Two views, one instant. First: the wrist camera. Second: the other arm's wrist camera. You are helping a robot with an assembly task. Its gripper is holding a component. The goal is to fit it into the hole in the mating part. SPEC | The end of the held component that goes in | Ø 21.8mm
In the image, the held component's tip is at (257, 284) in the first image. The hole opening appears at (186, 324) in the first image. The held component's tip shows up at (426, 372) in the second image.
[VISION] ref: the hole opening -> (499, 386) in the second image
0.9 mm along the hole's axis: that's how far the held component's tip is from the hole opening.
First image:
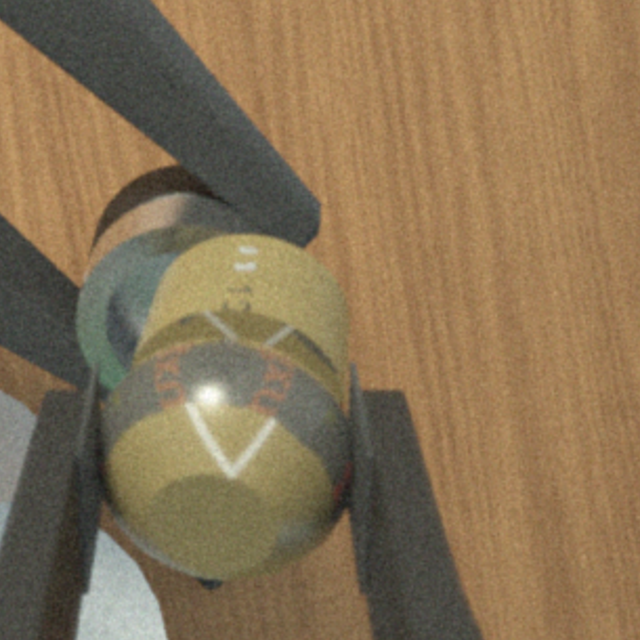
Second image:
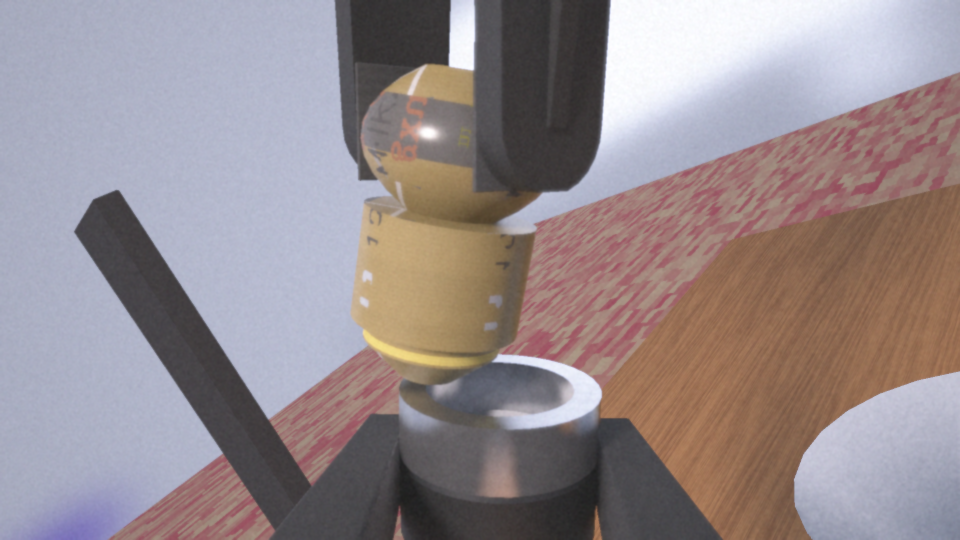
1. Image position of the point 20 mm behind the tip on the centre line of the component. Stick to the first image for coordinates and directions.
(241, 370)

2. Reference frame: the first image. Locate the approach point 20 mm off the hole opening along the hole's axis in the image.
(181, 402)

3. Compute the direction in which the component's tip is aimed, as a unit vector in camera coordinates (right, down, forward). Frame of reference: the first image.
[0.13, -0.46, 0.88]

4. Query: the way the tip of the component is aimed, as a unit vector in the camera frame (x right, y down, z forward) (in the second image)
[-0.16, 0.96, 0.23]

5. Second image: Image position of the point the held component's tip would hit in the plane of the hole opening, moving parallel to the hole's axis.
(426, 377)

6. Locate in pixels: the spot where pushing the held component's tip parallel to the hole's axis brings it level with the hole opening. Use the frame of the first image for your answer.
(257, 281)

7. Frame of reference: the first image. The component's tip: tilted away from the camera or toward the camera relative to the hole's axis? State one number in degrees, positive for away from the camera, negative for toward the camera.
-5

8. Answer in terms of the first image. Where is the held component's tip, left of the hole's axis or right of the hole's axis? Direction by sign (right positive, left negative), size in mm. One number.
10.1

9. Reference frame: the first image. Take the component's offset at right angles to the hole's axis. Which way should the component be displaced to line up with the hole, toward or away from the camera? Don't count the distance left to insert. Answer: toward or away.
away

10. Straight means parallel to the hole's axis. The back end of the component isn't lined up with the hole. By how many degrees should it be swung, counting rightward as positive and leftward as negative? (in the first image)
+7°

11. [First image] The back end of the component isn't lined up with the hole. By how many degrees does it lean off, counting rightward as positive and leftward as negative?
-7°
